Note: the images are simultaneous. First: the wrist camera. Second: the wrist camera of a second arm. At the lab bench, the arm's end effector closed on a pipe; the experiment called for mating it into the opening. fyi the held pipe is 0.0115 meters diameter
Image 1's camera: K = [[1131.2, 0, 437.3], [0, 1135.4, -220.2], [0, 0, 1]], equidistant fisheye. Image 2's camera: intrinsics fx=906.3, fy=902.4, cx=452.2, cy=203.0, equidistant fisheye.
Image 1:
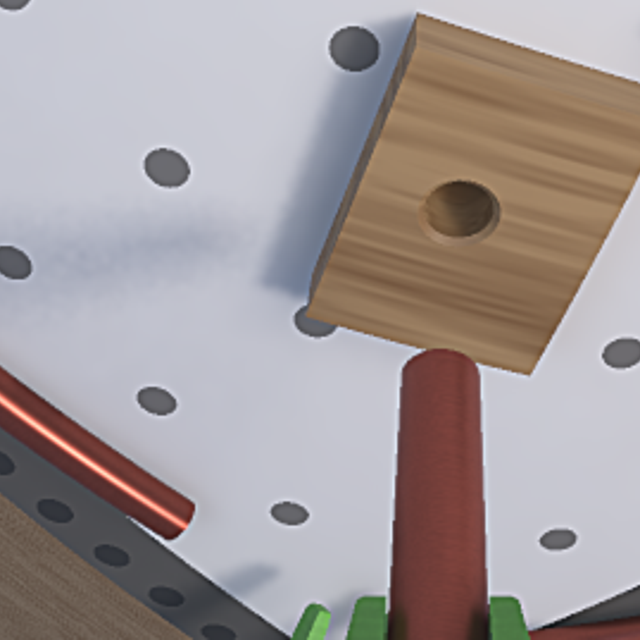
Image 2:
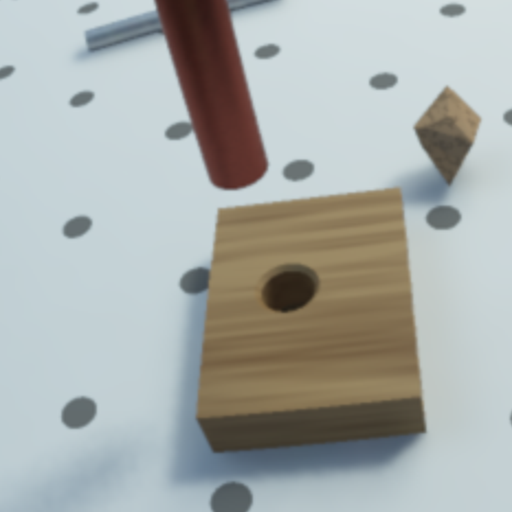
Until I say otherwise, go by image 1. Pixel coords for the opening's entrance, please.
(458, 213)

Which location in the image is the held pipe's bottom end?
(440, 377)

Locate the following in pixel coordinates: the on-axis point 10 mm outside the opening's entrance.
(459, 248)

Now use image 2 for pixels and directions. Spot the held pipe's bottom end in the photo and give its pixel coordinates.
(238, 169)

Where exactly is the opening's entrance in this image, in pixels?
(287, 287)

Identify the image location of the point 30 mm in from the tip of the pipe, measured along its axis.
(198, 30)

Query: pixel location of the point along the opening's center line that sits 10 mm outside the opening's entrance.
(277, 255)

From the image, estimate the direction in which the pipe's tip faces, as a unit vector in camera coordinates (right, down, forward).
[0.08, 0.74, 0.67]

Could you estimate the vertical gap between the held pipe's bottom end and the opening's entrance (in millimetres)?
37.6 mm

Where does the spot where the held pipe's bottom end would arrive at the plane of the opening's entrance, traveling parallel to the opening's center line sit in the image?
(278, 303)

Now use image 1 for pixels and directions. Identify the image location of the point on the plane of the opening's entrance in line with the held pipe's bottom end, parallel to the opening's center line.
(440, 229)

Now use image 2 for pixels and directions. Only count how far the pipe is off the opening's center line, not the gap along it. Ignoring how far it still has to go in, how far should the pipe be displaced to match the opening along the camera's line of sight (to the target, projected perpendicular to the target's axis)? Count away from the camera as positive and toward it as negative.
+3.8 mm

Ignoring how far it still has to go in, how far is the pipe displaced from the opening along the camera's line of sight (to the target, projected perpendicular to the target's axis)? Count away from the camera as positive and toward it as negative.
-3.8 mm

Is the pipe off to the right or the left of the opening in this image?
The left
